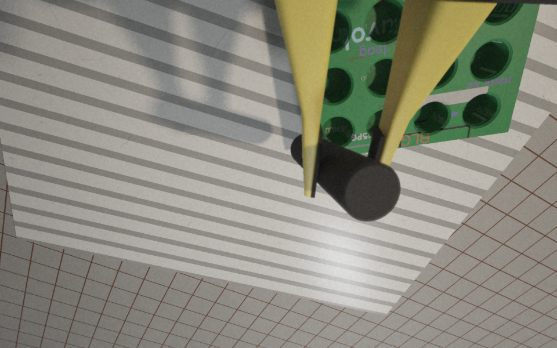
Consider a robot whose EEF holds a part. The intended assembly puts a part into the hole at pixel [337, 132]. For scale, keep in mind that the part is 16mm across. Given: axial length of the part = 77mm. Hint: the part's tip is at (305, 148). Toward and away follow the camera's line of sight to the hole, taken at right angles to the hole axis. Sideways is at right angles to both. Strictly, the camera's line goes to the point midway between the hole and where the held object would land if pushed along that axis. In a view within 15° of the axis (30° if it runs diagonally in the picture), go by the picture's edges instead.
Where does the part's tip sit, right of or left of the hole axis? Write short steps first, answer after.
Tip at (305, 148), hole at (337, 132)
Gap along the axis ≈ 13.5 mm
Pushed straight in, it lands at (303, 138)
Its miss has a component of 33.6 px left
Scale that way ≈ 1.86 px/mm
Offset = 33.6 / 1.86 = 18.1 mm
So: left
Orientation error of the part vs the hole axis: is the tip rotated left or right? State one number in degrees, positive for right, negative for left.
-12
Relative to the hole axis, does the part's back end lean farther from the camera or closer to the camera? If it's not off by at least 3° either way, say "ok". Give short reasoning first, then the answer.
Tip at (305, 148)
50 mm back along its center line: (337, 170)
If it were straight, that would be at (317, 207)
The difference has a component of 25.9 px closer to the camera
At about 2.37 px/mm, that's 25.9 / 2.37 = 10.9 mm
Its back end leans asin(10.9 / 50) = 13° that way, so its tip points farther from the camera
So: closer
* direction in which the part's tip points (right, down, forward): [-0.13, -0.23, 0.97]
